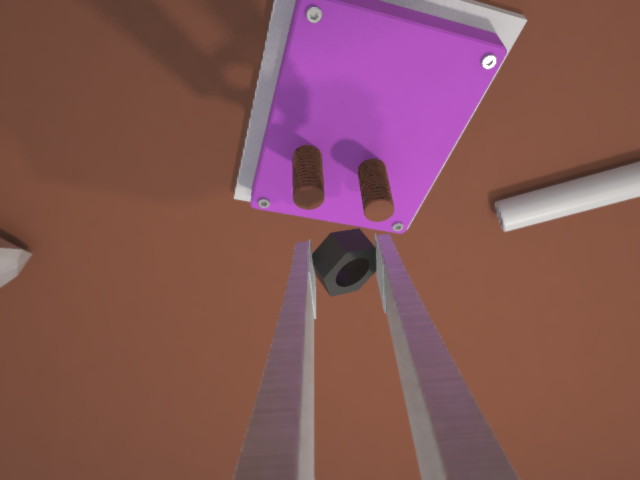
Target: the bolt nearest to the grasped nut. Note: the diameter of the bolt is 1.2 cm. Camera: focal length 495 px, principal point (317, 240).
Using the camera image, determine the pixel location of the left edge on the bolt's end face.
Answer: (293, 199)

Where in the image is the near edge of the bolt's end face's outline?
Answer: (307, 186)

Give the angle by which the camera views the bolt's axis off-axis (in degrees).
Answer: 42°

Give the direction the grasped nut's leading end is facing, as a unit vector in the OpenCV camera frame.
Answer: [-0.47, -0.63, 0.62]

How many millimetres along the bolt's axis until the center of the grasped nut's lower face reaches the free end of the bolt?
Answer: 24.4 mm

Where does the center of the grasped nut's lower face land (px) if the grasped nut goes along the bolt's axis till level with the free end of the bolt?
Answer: (332, 202)

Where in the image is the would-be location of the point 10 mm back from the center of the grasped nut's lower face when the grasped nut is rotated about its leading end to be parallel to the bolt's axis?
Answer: (339, 275)

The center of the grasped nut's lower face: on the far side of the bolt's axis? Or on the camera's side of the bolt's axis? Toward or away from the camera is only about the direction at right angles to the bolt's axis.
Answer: far side

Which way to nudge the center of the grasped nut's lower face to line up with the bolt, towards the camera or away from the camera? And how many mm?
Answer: towards, 2.7 mm

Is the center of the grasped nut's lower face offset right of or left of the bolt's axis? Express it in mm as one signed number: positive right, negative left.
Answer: 8.6

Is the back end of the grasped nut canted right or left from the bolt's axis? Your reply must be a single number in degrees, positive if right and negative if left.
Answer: 26
